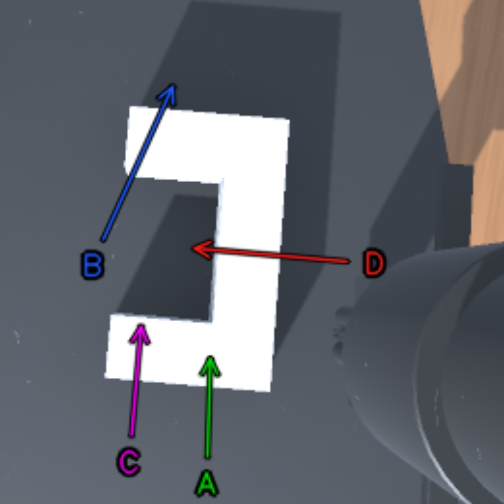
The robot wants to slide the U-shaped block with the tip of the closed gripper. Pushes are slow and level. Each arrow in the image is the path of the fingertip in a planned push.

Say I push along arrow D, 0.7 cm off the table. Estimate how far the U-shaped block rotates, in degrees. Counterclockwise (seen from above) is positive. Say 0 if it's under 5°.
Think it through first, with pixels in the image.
The push goes from (347, 261) to (194, 248).
In the image, it goes mostly left.
The center of mass is at (212, 249).
The push's line passes through the center of mass.
Pushing left, through the center of mass, slides it with almost no turn.
Answer: 0
